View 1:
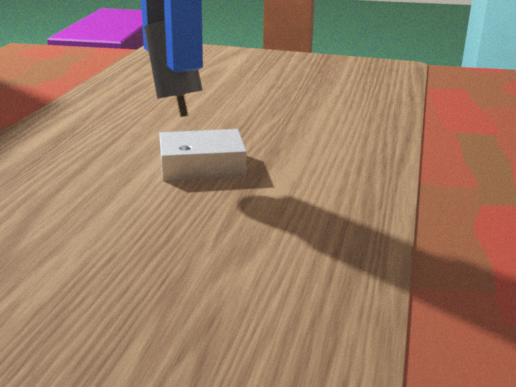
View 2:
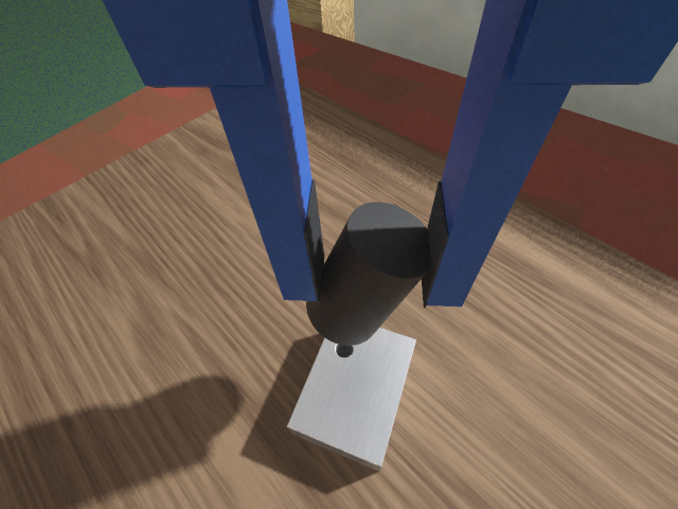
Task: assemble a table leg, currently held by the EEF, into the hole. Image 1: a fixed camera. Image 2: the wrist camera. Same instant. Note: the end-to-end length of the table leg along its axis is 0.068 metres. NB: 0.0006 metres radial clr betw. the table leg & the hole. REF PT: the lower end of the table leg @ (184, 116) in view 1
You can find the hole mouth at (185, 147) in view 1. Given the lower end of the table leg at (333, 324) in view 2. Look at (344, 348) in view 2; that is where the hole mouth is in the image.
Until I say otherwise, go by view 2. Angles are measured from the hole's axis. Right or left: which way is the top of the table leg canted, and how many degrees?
Right, 20 degrees

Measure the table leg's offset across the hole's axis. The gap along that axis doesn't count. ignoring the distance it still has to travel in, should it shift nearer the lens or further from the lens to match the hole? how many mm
nearer the lens, 2 mm

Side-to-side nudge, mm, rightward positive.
4 mm

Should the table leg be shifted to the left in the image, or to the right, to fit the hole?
It should be shifted to the right.
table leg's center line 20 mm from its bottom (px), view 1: (179, 89)
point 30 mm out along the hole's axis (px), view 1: (183, 110)
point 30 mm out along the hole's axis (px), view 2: (342, 324)
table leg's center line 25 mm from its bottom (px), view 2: (350, 299)
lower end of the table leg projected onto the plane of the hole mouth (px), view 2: (335, 345)
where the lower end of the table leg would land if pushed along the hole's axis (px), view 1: (185, 150)

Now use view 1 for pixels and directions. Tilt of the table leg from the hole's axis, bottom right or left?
right
